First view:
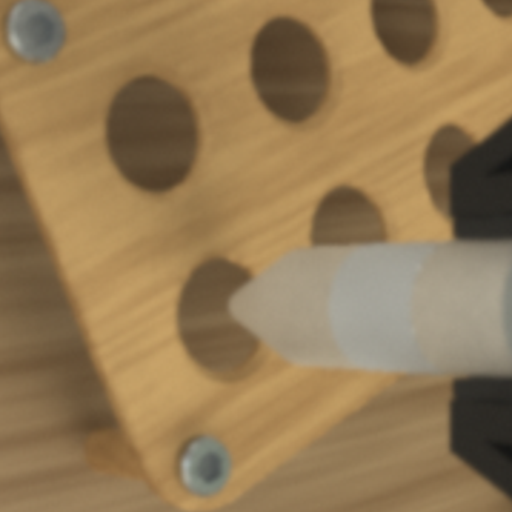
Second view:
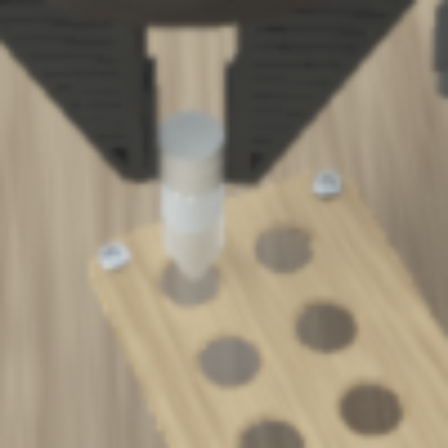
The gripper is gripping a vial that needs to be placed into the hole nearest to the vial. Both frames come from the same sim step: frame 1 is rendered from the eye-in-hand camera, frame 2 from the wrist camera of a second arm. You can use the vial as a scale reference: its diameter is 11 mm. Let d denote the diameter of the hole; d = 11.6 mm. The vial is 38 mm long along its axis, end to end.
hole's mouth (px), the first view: [228, 315]
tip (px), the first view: [239, 305]
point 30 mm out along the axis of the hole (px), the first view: [456, 317]
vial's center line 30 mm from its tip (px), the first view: [471, 308]
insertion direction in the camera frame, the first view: [-0.63, -0.01, 0.78]
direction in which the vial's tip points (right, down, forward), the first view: [-0.62, -0.01, 0.78]
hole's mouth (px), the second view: [189, 279]
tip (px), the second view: [194, 273]
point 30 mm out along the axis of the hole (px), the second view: [187, 174]
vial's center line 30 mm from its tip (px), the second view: [191, 166]
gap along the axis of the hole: 1.8 mm
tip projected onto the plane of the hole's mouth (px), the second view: [194, 279]
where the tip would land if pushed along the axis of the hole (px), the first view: [228, 305]

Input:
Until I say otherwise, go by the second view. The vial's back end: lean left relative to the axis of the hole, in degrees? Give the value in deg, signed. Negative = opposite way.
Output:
0

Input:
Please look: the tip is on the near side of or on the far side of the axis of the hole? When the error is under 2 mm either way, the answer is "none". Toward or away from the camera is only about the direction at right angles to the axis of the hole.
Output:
none

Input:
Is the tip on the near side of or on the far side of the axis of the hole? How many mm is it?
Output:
near side, 0.1 mm

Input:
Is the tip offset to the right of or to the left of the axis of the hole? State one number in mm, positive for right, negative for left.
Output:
0.9

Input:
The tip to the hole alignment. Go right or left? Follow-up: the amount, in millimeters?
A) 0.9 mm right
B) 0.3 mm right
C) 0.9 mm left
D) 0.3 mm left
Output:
C
